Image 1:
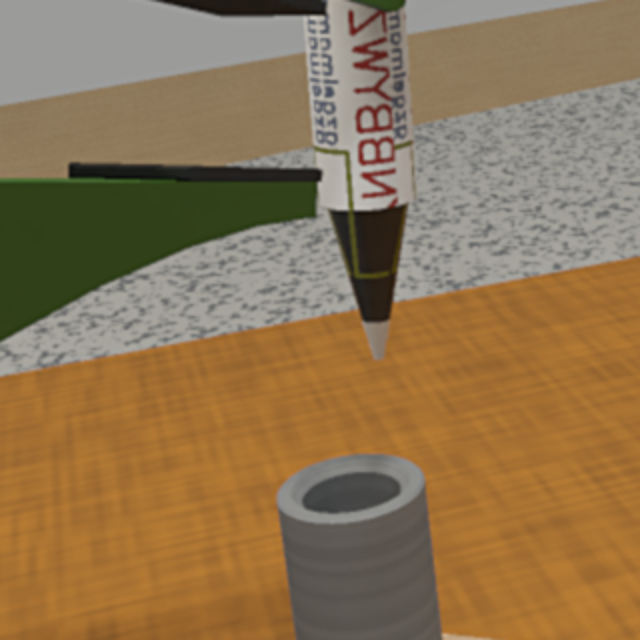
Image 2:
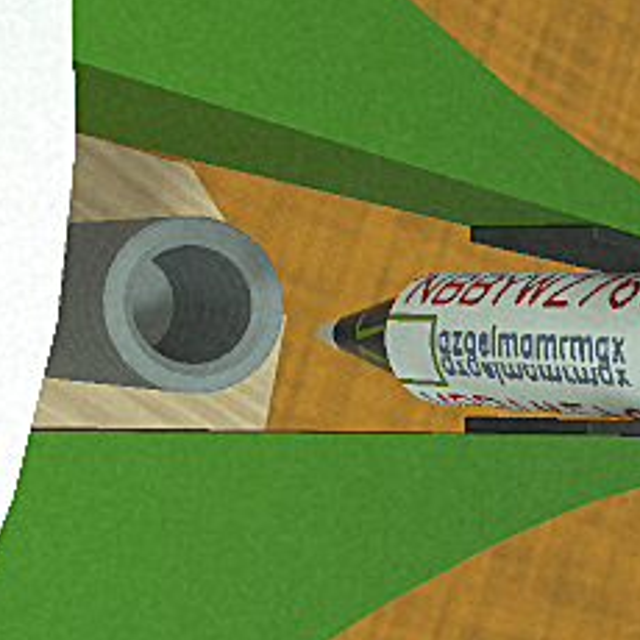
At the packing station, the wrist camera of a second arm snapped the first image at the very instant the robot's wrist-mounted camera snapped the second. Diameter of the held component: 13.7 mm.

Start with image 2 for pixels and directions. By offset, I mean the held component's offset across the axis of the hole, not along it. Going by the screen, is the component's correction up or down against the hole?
The correction is up on the screen.
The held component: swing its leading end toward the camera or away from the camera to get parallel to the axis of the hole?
away
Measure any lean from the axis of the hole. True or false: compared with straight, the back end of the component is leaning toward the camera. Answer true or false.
false
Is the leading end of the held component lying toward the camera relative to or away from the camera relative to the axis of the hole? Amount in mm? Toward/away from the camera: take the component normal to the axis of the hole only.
5.5 mm away
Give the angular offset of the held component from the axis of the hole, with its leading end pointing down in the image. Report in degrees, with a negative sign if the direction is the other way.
0
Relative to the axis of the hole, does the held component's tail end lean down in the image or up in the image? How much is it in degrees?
0°
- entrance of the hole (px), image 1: (350, 485)
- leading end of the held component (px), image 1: (378, 358)
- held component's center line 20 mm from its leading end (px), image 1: (369, 221)
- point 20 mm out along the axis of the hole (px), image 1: (334, 355)
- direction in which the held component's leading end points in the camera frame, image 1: [0.05, 0.98, 0.20]
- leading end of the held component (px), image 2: (320, 332)
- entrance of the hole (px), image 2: (199, 304)
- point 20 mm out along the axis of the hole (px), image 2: (280, 306)
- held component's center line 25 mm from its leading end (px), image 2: (452, 338)
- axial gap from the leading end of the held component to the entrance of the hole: 18.6 mm
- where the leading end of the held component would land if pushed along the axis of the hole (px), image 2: (244, 329)
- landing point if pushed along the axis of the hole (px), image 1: (393, 478)
